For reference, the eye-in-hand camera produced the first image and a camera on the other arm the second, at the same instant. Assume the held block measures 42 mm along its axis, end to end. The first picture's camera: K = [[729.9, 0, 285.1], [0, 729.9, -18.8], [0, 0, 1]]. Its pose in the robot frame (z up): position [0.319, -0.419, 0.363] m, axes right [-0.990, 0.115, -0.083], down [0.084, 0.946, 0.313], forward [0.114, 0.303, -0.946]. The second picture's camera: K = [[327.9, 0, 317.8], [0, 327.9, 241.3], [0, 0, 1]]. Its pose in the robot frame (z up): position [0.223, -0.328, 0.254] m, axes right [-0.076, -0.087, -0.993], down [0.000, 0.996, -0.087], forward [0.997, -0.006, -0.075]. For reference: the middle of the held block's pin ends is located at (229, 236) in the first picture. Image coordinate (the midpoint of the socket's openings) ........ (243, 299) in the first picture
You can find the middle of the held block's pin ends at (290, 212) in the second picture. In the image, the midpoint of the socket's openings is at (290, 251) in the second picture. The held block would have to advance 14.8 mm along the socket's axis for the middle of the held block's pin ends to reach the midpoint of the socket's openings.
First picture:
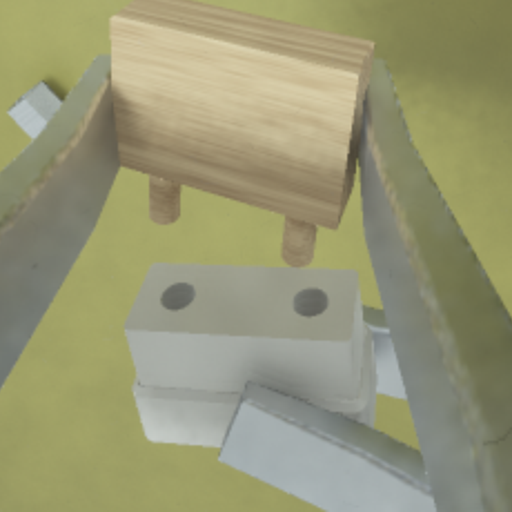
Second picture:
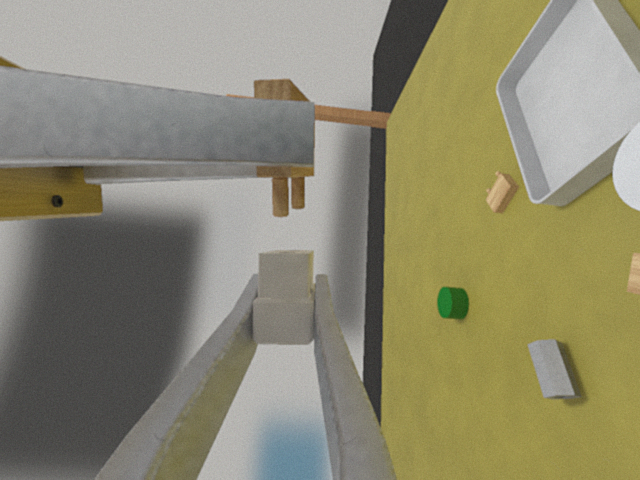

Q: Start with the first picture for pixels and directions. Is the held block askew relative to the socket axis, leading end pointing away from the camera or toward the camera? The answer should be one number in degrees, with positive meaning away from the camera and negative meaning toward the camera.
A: 4

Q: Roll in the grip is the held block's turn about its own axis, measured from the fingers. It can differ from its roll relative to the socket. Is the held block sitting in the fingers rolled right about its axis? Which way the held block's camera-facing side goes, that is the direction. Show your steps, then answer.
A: Across its leading end, its midline runs from (151, 212) to (311, 262)
Square in the fingers, that would run from (142, 228) to (315, 245)
So it's rolled about 16° left
=> No

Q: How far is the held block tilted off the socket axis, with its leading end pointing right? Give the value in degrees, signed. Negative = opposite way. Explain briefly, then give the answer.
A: Leading end at (229, 236)
30 mm back along its center line: (238, 92)
If it were straight, that would be at (200, 89)
The difference has a component of 36.3 px right
At about 6.29 px/mm, that's 36.3 / 6.29 = 5.8 mm
Its tail end leans asin(5.8 / 30) = 11° that way, so its leading end points left
=> -11

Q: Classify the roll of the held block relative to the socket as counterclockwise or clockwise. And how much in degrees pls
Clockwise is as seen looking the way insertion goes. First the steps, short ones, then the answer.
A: Across its leading end, its midline runs from (151, 212) to (311, 262)
Matched to the socket, that would run from (145, 220) to (314, 252)
So it's rolled about 9° clockwise
=> Clockwise, 9°

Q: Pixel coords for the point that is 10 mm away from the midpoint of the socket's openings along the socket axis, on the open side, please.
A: (235, 256)

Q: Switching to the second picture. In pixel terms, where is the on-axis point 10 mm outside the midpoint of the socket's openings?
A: (290, 224)

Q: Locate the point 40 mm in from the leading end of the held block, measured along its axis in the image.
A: (289, 99)

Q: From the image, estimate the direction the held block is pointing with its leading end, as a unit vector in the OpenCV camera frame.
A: [-0.01, 0.98, 0.20]

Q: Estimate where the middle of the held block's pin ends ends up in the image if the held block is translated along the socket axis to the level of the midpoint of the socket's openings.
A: (290, 251)

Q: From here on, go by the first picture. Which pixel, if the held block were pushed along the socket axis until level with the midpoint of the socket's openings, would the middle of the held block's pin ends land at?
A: (241, 299)
